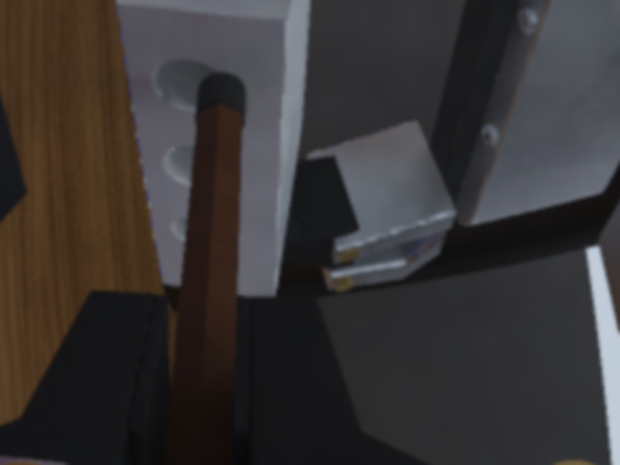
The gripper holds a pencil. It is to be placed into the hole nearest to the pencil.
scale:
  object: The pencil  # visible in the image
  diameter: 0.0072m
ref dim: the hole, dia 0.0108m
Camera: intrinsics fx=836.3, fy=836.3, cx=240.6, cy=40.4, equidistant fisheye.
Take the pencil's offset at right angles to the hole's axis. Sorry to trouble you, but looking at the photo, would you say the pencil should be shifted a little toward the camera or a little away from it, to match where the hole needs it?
away
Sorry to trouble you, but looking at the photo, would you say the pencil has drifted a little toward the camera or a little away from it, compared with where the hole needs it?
toward
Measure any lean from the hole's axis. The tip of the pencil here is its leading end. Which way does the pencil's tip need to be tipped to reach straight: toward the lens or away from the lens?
Toward the lens, by 16°.
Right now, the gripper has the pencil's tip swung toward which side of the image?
Left
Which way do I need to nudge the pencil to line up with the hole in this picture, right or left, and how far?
Left, 5 mm
